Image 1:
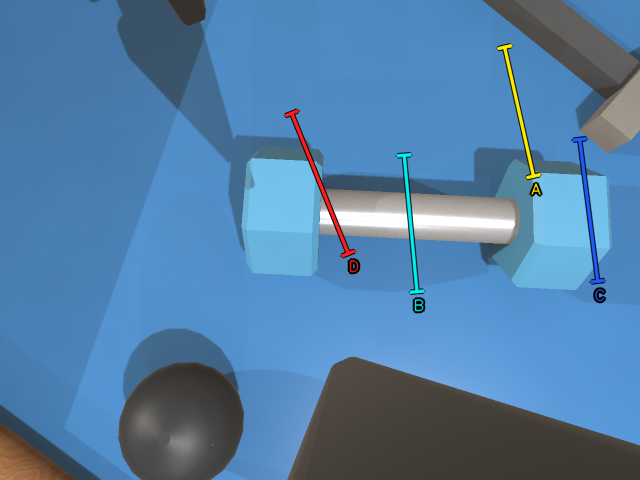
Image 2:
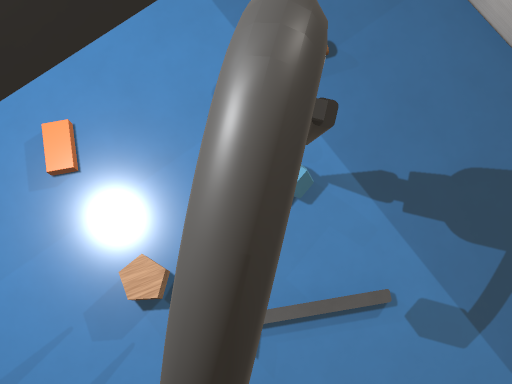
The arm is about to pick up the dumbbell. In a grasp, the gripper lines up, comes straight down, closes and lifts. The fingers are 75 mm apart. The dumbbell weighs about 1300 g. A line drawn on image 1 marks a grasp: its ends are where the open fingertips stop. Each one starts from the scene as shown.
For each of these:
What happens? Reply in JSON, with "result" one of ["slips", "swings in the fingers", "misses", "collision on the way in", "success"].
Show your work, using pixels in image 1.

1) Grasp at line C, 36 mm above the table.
Open fingertips: (579, 139) and (597, 281)
Way in: clear.
The fingers overlap it by 22 mm from their tips.
They meet a corner or a slope.
That's too steep for friction to hold.
Answer: {"result": "slips"}

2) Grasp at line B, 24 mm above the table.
Open fingertips: (404, 155) and (416, 291)
Way in: clear.
The fingers overlap it by 18 mm from their tips.
Width at the pads: 24 mm
Once gripped, the pads press on it about 5° from head-on.
Weight: about 1300 g
Center of mass: (415, 216), 2 mm horizontally from the middle of where it's gripped
The pads can hold that.
Answer: {"result": "success"}
